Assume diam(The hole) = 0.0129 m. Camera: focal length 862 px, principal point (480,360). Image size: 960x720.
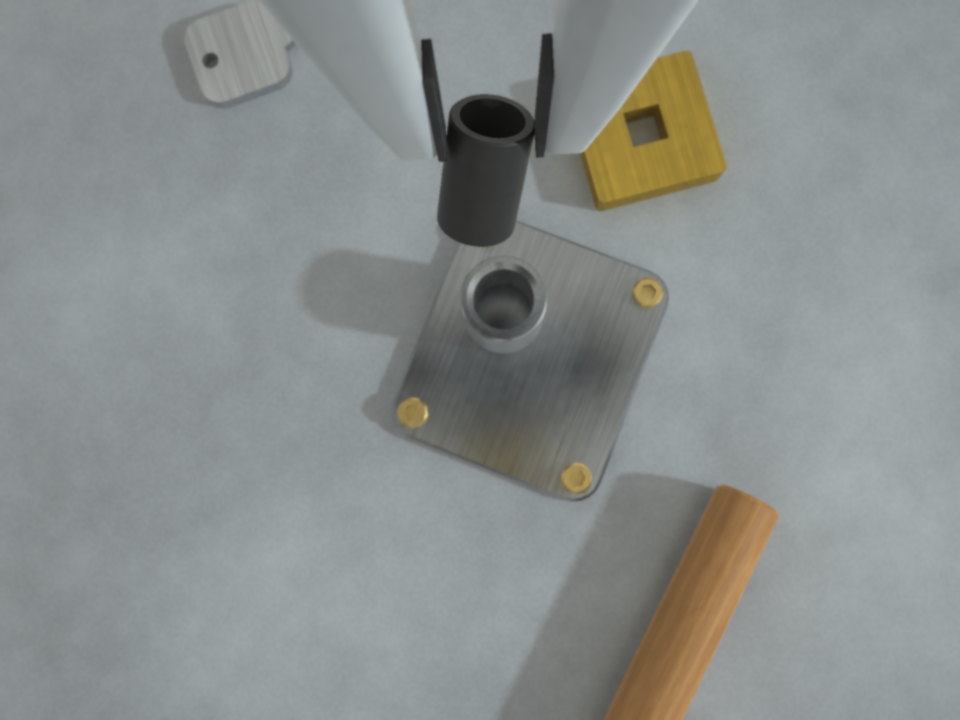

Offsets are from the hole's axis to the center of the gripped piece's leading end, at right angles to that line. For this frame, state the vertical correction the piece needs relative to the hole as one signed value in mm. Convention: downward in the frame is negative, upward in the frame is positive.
-4 mm
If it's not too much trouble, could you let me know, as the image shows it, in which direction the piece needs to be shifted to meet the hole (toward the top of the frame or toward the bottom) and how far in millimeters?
Toward the bottom of the frame, 4 mm
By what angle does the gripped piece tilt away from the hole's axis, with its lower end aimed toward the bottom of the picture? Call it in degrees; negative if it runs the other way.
32
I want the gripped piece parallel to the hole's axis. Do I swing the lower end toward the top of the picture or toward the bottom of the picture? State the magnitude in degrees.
up, 32°
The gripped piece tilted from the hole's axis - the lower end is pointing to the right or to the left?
left
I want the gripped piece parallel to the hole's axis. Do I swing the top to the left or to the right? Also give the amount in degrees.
left, 9°
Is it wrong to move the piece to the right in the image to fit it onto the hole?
No
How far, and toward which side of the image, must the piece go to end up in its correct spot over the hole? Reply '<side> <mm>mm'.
right 4mm
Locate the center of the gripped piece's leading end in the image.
(476,219)
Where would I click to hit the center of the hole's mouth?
(503,297)
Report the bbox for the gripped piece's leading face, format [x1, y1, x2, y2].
[436, 194, 514, 246]
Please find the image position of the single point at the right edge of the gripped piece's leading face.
(514,224)
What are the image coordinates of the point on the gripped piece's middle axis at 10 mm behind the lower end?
(484,168)
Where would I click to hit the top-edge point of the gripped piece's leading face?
(473,194)
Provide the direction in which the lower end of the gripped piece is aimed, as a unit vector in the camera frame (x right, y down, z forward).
[-0.13, 0.64, 0.76]
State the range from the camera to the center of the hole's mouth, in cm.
18.0 cm
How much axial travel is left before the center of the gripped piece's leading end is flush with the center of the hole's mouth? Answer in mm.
Unclear when looking along the axis: about 37 to 56 mm. A side view would settle it.
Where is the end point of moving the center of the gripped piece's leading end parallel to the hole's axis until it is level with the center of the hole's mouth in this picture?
(482,281)
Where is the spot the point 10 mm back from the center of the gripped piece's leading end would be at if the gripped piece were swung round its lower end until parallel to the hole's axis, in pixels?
(473,199)
